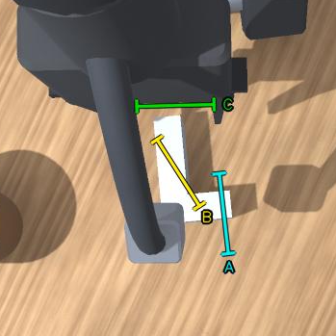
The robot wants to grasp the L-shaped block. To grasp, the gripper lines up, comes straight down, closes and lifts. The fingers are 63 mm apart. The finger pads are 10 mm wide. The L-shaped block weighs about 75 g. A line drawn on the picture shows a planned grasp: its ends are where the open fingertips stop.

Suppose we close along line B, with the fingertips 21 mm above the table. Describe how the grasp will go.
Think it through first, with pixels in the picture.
Open fingertips: (157, 139) and (199, 205)
Way in: a finger hits the L-shaped block at (154, 136).
Answer: A finger hits the L-shaped block on the way in.
